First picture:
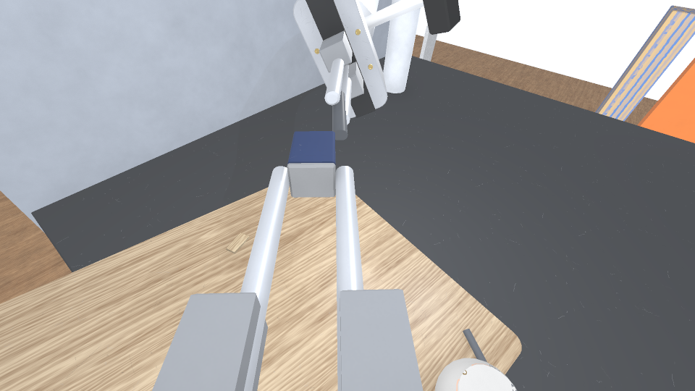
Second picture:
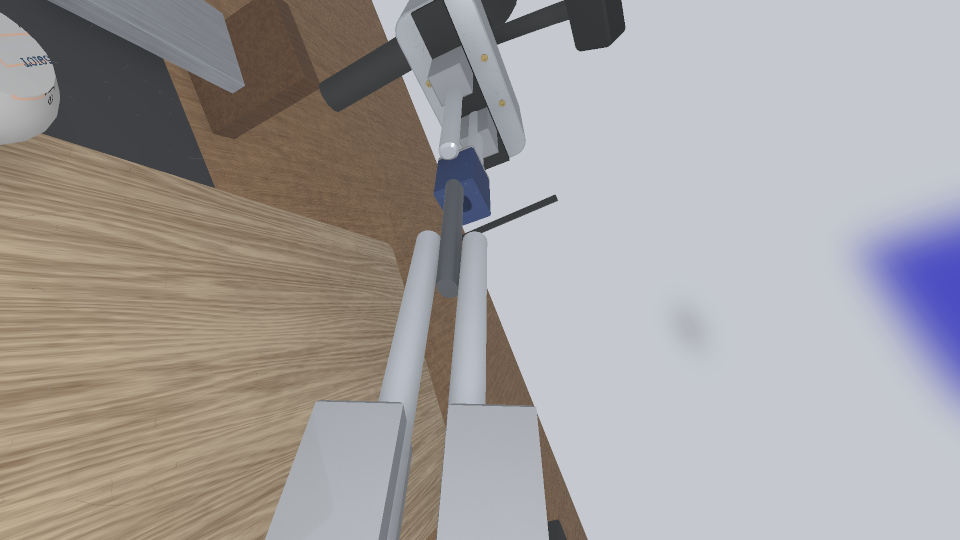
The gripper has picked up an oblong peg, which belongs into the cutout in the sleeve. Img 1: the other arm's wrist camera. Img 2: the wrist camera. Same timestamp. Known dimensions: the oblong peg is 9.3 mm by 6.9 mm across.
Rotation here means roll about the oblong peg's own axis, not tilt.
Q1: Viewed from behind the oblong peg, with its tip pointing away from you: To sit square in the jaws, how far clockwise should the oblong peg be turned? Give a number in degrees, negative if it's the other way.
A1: 24
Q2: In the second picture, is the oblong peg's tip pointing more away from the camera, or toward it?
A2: away
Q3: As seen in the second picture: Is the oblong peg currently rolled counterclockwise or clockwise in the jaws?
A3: counterclockwise
